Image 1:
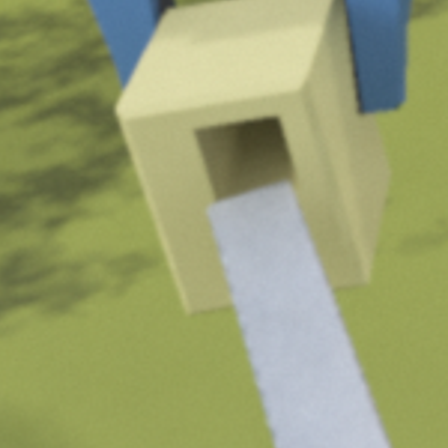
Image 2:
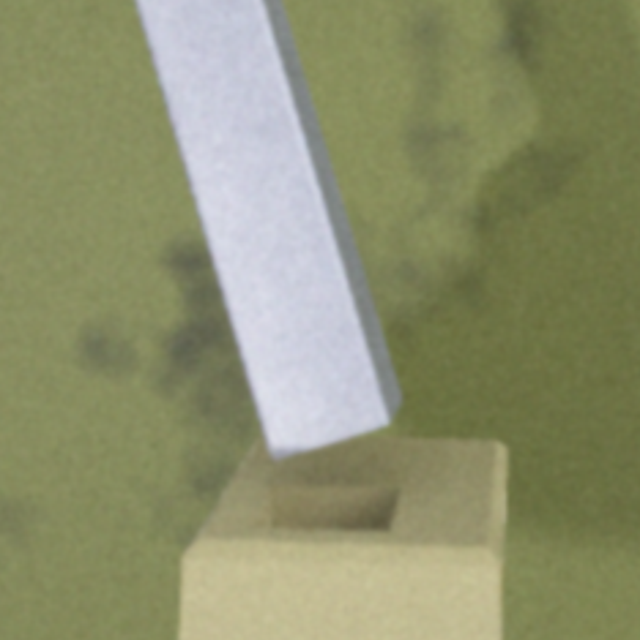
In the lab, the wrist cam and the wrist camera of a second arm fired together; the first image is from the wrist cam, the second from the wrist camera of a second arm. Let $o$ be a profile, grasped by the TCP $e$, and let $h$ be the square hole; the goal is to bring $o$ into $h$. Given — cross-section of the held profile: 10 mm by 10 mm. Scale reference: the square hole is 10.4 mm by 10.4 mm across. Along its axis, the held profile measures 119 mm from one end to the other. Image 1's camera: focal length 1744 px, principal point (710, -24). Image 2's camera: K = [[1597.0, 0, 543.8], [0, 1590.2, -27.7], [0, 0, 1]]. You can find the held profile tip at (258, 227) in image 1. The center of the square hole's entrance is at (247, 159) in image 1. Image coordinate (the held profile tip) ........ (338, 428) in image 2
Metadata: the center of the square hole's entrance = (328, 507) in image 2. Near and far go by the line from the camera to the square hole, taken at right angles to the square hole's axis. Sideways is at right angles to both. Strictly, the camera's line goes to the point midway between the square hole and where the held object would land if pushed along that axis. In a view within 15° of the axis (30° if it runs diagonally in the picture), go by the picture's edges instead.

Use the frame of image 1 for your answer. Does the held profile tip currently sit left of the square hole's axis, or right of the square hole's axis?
right
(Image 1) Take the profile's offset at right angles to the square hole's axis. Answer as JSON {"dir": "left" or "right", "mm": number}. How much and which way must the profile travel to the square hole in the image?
{"dir": "left", "mm": 3.8}
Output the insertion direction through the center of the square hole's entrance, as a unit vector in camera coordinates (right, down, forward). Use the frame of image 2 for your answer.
[-0.03, 1.00, -0.01]
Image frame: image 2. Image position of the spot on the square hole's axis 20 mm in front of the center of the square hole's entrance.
(337, 249)
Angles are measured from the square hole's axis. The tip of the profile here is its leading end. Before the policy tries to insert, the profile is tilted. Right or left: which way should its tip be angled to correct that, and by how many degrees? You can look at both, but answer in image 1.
Right, 17.9 degrees
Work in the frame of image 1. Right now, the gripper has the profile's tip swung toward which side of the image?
Left
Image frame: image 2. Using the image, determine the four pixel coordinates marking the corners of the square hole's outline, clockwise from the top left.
(272, 484), (401, 488), (389, 531), (249, 527)
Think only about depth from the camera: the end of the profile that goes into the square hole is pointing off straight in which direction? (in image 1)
Away from the camera
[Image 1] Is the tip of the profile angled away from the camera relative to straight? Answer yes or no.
yes
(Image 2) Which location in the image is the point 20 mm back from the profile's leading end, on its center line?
(268, 194)
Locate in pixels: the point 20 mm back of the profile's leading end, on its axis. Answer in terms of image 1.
(289, 319)
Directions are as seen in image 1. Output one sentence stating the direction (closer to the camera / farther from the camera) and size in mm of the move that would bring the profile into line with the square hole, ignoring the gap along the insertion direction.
Move it 5.9 mm closer to the camera.
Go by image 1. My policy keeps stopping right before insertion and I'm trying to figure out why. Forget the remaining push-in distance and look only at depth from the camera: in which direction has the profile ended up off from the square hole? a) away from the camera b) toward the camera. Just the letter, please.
a
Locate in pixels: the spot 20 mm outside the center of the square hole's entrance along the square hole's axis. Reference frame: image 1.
(213, 253)
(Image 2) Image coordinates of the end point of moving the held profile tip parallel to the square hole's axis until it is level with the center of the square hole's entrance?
(336, 479)
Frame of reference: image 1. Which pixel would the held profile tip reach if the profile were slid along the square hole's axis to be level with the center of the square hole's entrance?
(264, 208)
